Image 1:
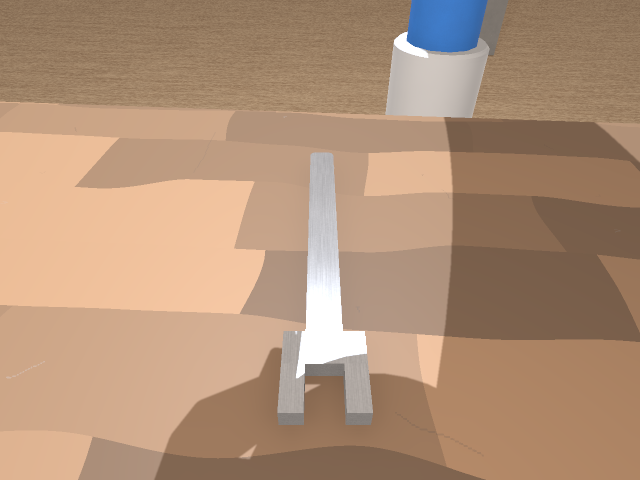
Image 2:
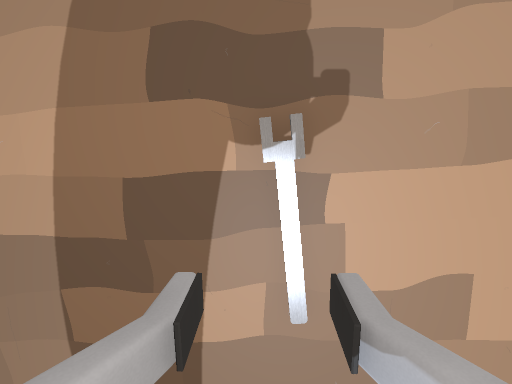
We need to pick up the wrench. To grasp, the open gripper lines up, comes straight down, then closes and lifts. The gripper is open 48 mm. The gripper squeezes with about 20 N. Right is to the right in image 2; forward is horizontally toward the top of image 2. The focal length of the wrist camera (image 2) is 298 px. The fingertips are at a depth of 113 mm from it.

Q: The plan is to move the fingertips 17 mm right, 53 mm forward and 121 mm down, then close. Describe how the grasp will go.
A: It's held firmly, and lifts cleanly.

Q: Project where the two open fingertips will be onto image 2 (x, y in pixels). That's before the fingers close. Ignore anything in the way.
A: (256, 140) and (322, 139)

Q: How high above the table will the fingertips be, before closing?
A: 5 mm

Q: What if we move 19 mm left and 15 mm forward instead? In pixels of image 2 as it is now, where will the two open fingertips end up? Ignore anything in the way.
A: (150, 254) and (278, 254)

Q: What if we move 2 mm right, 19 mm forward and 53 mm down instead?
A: (225, 207) and (314, 207)

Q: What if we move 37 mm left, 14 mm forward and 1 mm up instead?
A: (101, 257) and (230, 257)
